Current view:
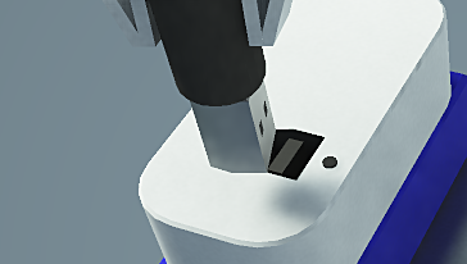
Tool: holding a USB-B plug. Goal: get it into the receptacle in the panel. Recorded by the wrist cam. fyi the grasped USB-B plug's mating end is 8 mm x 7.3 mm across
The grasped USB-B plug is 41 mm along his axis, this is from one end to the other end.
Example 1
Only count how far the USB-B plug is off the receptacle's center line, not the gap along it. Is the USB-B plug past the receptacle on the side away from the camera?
No
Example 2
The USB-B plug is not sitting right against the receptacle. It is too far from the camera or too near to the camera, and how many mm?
Too near to the camera, by 4.6 mm.
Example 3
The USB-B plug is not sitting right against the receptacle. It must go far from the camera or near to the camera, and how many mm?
Far from the camera, by 4.6 mm.
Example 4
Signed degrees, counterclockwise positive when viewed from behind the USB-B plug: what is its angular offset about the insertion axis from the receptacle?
+20
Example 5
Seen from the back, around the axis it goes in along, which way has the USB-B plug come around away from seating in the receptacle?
Counterclockwise
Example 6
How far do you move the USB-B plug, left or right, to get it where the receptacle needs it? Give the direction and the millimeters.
5.2 mm right
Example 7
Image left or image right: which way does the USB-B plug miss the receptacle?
Image left
